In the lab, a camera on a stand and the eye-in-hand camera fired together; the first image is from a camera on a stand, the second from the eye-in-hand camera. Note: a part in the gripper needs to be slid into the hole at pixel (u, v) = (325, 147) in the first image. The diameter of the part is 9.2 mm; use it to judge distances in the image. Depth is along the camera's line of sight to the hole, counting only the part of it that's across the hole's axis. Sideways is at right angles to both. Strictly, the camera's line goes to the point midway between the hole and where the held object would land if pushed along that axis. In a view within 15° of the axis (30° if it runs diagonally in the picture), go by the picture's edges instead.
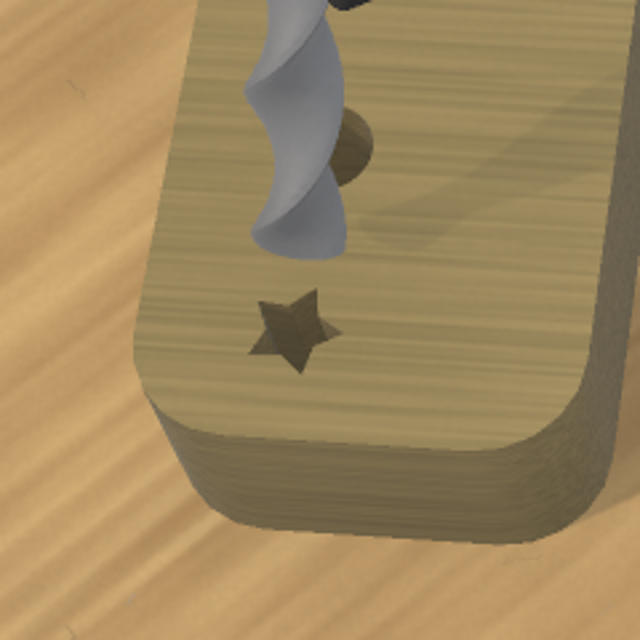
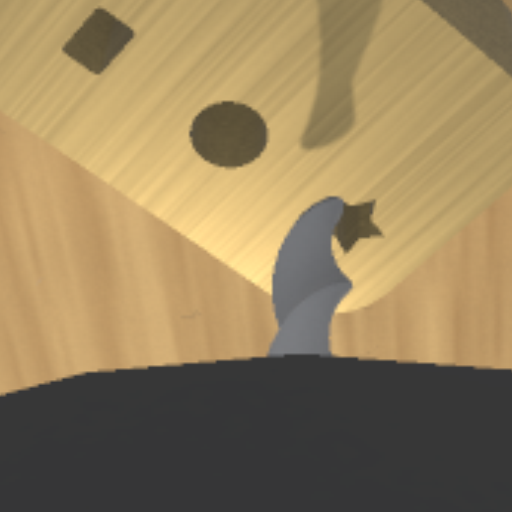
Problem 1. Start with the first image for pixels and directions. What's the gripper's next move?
Tilt the part's rear end 11° left and 4° closer to the camera, pivoting on its leading end. Shift the part 6 mm right and 13 mm farther from the camera. Then slide it straight in.
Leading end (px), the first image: [298, 241]
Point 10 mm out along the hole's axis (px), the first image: [308, 99]
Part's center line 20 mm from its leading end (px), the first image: [294, 121]
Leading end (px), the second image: [315, 222]
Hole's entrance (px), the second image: [228, 135]
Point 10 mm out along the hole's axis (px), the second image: [225, 180]
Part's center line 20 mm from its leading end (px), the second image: [311, 296]
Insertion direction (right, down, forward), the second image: [0.01, -0.67, 0.74]
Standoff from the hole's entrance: 7 mm
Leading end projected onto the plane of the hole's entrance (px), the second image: [315, 192]
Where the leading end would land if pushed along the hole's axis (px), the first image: [310, 271]
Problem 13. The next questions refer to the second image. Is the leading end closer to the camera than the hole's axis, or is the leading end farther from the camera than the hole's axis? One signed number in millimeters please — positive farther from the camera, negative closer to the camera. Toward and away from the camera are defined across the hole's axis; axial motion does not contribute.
8
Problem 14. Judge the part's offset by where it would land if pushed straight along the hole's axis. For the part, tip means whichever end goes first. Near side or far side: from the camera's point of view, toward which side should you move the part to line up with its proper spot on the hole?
Near side
